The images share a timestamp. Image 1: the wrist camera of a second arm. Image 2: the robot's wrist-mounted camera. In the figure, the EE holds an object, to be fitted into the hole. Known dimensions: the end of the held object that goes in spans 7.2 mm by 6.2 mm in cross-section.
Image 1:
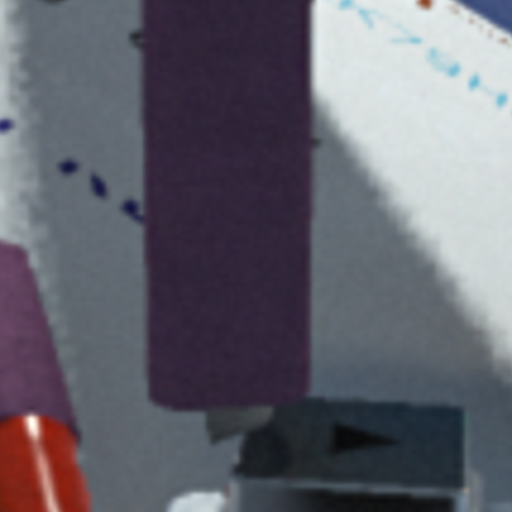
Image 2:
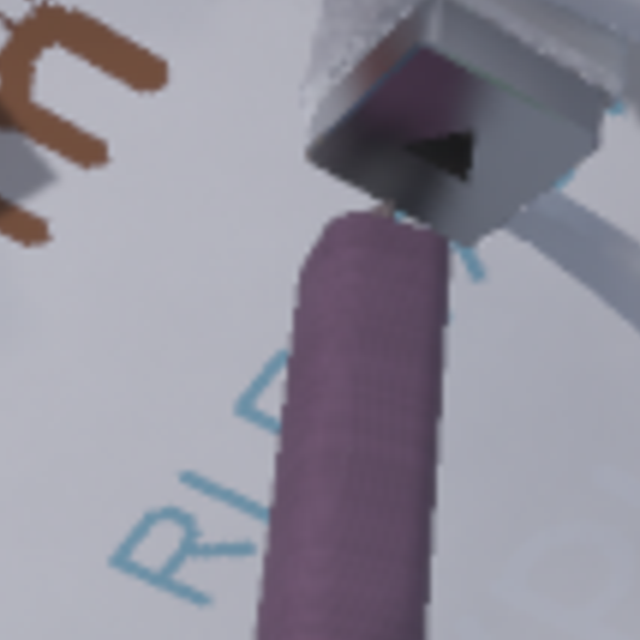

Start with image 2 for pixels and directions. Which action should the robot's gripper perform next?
Swing the object's tail end 4° left and 3° toward the camera, pivoting on its tip. Twist it 13° clockwise, as seen from its tail end. Move the object 5 mm right and 10 mm toward the camera. Then slide it straight in.
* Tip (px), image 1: [227, 428]
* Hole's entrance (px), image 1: [354, 439]
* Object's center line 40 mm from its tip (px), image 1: [226, 2]
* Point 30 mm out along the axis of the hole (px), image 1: [365, 117]
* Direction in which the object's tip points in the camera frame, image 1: [-0.02, 0.97, 0.24]
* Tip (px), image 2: [378, 219]
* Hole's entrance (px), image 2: [447, 153]
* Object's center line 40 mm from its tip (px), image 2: [340, 620]
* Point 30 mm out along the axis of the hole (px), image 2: [400, 436]
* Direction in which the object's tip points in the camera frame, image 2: [0.11, -0.79, 0.60]
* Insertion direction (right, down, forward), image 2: [0.18, -0.75, 0.64]
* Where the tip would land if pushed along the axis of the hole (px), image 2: [378, 215]
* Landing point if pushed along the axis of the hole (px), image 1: [227, 432]
